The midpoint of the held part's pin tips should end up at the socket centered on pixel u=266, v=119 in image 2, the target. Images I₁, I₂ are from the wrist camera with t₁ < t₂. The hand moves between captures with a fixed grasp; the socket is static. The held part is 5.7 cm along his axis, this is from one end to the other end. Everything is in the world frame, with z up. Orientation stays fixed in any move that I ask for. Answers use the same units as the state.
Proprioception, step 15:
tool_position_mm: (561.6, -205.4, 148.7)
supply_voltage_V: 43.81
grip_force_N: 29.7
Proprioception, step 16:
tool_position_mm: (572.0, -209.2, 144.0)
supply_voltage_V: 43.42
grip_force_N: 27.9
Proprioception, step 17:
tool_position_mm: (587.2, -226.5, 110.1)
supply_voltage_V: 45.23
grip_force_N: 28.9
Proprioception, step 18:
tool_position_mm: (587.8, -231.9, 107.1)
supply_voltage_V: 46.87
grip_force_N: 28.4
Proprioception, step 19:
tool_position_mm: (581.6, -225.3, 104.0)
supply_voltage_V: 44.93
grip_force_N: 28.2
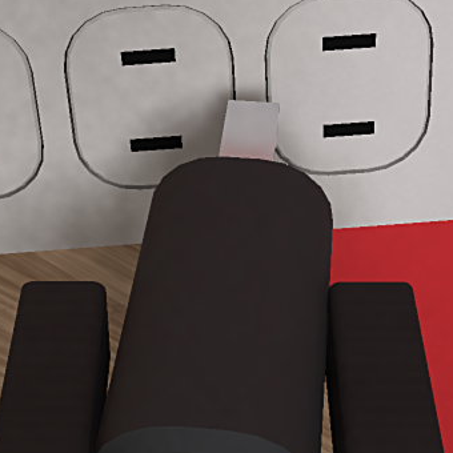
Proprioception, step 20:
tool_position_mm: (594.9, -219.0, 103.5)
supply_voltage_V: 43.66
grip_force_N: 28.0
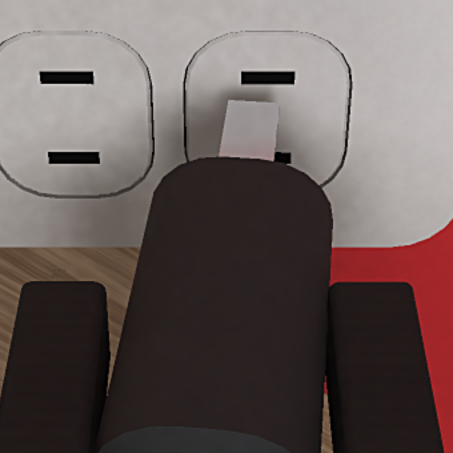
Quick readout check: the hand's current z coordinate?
103.5
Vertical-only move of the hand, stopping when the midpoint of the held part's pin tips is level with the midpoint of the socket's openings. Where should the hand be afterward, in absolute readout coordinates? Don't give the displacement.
(594.9, -219.0, 98.5)
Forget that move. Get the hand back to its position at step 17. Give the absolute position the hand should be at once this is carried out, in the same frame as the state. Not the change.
(587.2, -226.5, 110.1)
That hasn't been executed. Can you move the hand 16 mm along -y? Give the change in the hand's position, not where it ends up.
(0.0, -16.0, 0.0)
